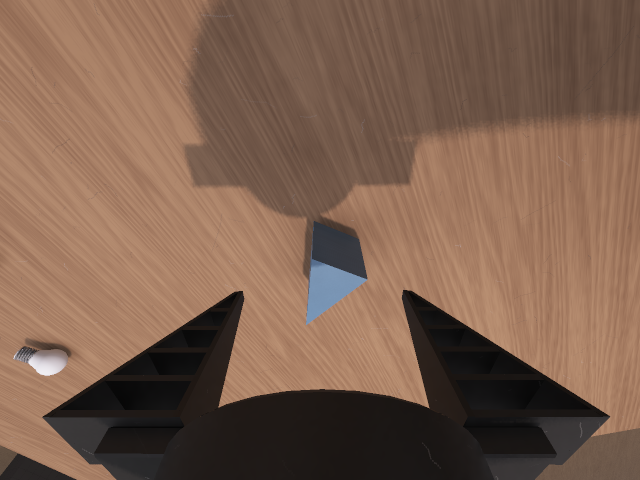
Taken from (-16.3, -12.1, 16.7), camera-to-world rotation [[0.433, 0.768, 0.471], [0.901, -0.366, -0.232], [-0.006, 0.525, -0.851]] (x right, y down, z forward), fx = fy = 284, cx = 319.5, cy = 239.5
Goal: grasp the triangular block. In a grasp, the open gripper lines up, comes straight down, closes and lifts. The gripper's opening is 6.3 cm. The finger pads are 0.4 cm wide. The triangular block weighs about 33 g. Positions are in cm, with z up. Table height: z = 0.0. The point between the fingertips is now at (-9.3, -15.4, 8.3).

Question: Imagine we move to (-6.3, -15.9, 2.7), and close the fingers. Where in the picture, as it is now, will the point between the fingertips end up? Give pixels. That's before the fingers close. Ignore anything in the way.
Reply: (335, 267)

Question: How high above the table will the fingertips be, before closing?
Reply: 2.7 cm

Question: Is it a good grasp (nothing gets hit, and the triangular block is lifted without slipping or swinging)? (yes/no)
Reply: yes

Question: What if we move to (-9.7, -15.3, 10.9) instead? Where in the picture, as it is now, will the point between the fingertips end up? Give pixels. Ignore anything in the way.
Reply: (320, 343)

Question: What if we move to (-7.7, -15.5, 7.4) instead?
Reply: (335, 305)
